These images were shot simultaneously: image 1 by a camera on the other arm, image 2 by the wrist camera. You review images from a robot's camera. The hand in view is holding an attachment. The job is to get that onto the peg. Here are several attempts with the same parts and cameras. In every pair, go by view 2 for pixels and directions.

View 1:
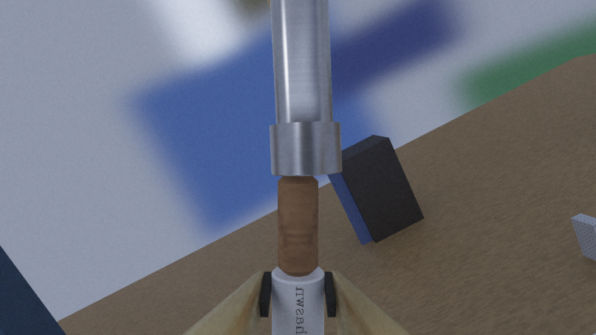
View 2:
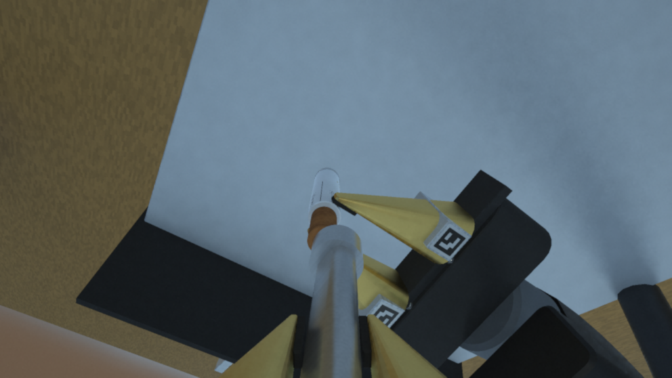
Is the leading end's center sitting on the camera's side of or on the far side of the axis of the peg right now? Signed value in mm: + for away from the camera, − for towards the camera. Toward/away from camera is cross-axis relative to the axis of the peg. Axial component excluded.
1.2

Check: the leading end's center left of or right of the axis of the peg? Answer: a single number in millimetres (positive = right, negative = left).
6.1

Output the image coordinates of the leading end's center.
(337, 247)

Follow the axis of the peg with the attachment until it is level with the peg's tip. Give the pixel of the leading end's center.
(337, 246)

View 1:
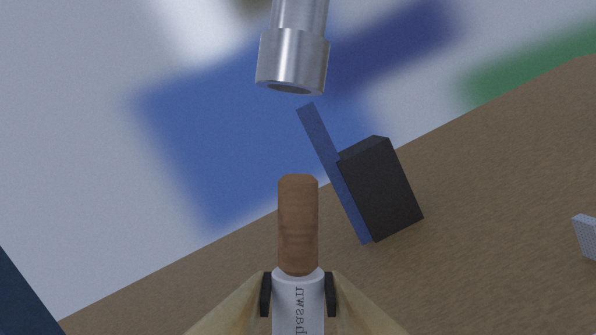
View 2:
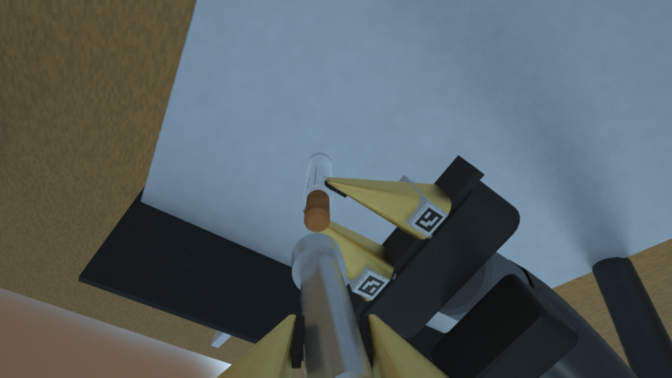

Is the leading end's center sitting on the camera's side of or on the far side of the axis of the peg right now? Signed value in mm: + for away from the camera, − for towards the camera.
3.4

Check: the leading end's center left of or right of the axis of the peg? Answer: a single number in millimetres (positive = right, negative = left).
0.6

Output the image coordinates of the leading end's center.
(316, 256)

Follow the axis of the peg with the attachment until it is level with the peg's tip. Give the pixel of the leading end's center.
(317, 228)

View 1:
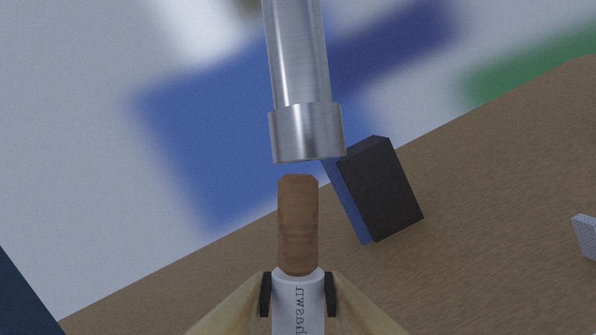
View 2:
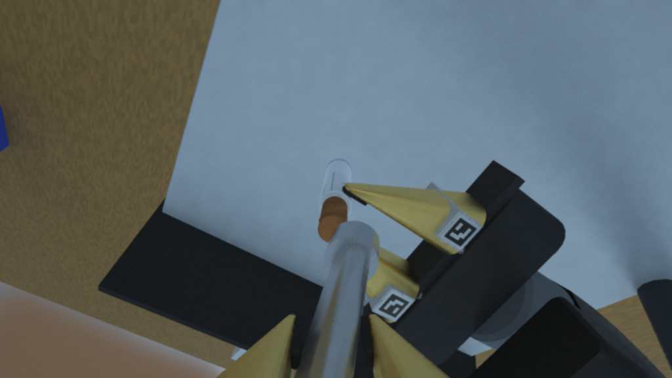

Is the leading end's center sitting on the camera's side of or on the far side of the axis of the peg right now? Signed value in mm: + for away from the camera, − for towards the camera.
2.4

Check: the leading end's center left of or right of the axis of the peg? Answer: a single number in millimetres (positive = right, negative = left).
9.3

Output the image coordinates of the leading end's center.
(355, 243)

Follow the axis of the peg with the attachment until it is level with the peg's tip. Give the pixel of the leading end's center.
(354, 238)

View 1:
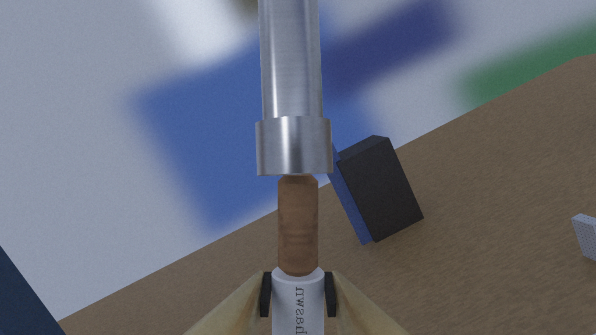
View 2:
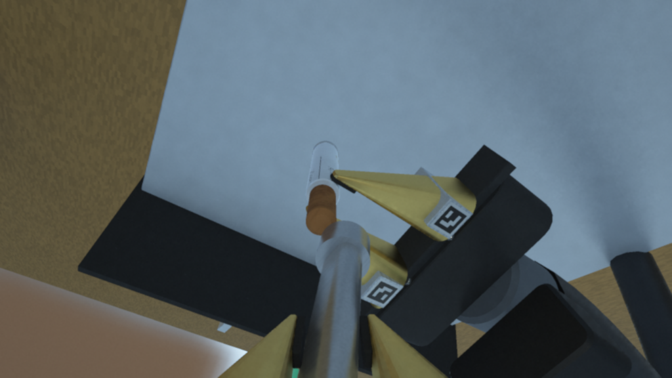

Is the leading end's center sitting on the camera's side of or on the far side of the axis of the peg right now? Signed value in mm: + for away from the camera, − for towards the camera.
7.8

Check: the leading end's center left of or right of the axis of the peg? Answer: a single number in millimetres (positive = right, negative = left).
9.5

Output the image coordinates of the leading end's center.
(345, 243)

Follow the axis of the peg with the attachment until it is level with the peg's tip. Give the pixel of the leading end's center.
(345, 241)

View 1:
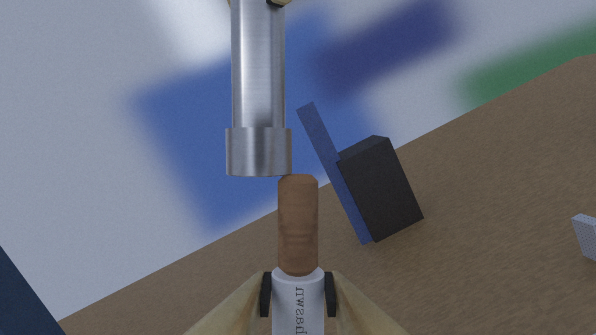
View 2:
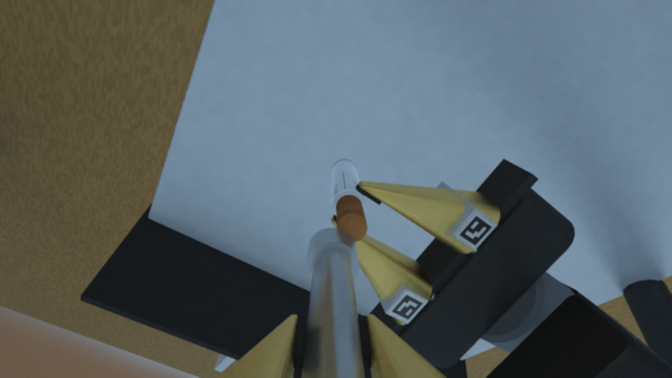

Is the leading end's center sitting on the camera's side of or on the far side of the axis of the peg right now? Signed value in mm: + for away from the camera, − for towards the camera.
8.1

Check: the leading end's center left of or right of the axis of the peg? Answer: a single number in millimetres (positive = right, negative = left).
-8.5

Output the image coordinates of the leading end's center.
(332, 250)

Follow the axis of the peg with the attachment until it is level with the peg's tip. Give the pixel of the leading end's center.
(332, 250)

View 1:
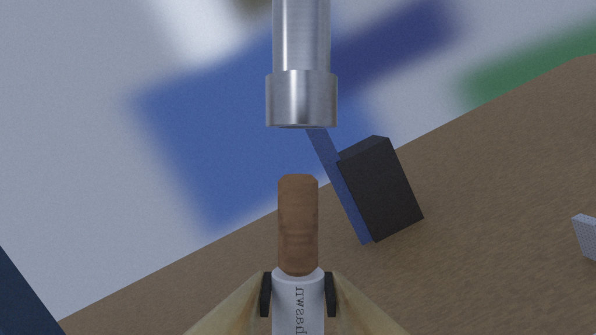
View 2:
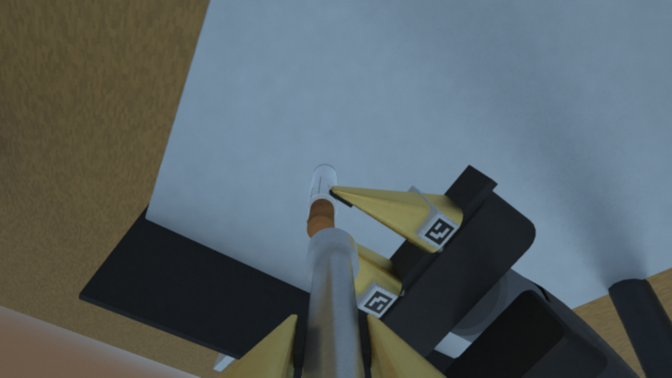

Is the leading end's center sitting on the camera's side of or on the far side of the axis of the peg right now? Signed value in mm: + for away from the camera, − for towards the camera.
2.3

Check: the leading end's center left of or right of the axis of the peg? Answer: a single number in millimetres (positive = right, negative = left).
5.2

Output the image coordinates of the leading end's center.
(332, 250)

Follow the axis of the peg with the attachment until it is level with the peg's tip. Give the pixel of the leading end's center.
(332, 236)
